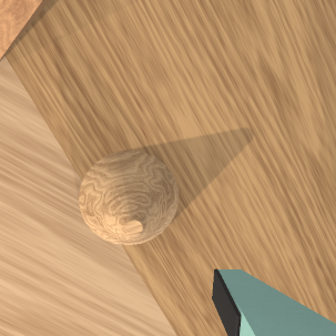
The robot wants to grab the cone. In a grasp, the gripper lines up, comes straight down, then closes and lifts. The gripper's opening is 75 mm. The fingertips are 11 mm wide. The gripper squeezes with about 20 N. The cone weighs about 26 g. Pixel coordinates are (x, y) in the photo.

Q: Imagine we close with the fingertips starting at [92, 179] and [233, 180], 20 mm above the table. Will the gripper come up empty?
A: Yes.
